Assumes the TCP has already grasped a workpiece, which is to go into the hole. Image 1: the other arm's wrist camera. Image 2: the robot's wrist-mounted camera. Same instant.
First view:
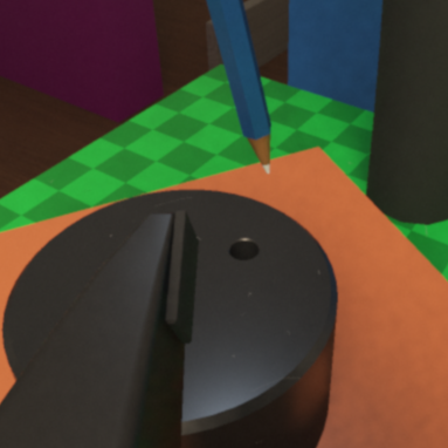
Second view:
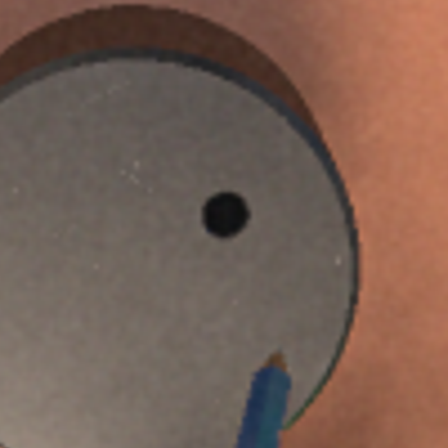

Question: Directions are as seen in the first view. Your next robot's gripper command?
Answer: Swing the workpiece's tail end 10.6° to the right and 4.7° away from the viewer, pivoting on its leading end. Move the workpiece 7 mm to the left and 13 mm away from the viewer. Then slide it straight in.
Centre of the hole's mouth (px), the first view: (244, 249)
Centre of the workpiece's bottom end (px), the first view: (268, 172)
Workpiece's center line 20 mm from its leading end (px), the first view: (250, 103)
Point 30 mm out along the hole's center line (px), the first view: (240, 162)
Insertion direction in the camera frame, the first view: [-0.02, 0.80, 0.60]
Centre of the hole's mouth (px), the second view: (225, 215)
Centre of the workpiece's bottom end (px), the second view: (279, 348)
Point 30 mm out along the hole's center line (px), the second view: (235, 267)
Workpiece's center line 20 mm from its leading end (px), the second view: (266, 405)
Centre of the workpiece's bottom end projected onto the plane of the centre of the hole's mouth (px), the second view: (262, 278)
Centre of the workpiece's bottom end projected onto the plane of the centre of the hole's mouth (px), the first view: (268, 280)

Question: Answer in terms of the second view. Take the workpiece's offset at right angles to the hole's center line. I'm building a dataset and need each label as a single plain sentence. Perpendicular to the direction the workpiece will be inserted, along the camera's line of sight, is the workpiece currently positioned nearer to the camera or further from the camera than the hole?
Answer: It is positioned further from the camera.
